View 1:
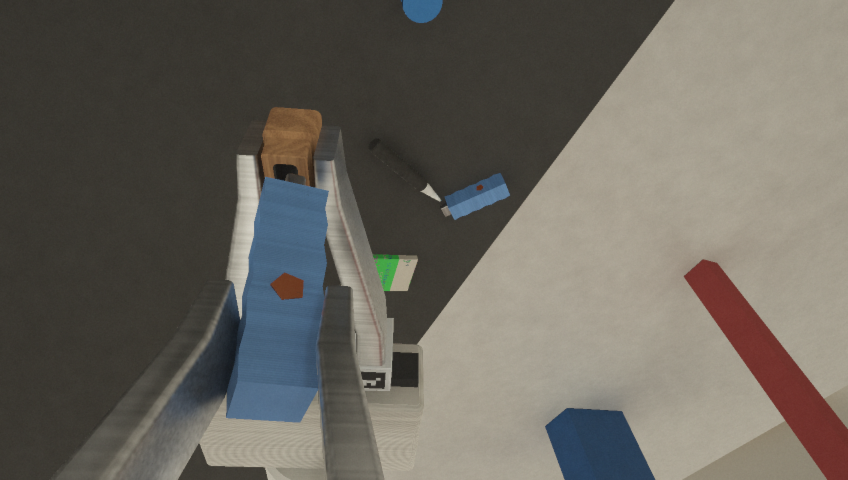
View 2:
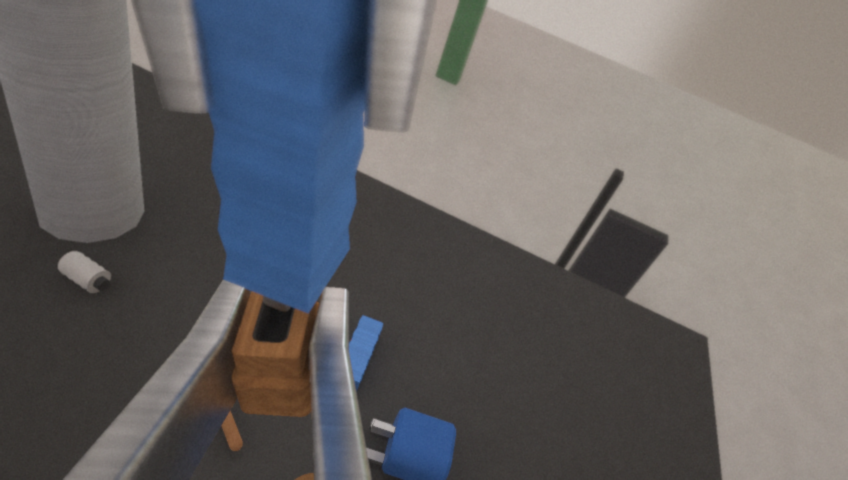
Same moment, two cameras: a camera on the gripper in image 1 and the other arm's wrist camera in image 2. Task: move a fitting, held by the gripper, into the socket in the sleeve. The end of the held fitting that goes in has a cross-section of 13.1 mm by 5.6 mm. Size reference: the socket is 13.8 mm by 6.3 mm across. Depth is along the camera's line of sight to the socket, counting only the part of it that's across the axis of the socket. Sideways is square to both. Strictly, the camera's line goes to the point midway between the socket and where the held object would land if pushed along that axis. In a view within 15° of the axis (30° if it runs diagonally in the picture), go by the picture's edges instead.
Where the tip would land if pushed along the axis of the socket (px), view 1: x=295, y=176
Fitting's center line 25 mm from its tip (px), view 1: x=286, y=253
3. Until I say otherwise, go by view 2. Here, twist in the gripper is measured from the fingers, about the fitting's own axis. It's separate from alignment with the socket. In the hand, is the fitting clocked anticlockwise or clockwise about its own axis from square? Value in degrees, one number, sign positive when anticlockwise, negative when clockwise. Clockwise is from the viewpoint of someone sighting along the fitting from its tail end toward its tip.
-17
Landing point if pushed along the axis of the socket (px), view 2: x=291, y=304
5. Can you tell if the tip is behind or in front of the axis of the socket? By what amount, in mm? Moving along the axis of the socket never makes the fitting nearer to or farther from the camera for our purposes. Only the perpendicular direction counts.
2 mm behind
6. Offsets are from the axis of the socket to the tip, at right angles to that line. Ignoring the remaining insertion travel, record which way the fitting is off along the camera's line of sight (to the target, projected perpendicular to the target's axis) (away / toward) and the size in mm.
Away, 2 mm
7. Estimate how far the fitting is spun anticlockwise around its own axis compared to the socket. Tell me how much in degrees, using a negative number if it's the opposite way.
-17
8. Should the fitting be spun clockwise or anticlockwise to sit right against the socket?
anticlockwise
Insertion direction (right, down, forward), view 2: [-0.10, 0.71, 0.70]
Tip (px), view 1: x=292, y=189
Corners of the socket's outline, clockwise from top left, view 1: x=274, y=164, x=295, y=166, x=299, y=199, x=279, y=198
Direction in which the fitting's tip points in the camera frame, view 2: [-0.20, 0.70, 0.69]
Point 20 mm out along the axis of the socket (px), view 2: x=265, y=248
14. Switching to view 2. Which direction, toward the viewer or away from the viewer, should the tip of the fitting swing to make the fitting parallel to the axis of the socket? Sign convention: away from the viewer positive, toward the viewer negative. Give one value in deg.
-2
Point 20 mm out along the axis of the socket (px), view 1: x=275, y=229
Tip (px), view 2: x=289, y=286
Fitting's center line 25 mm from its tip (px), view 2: x=292, y=197
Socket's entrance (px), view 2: x=276, y=313
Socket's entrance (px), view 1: x=287, y=182
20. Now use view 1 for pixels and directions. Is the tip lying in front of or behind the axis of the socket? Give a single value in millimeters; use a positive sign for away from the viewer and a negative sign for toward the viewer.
-3
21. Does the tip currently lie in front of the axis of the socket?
Yes
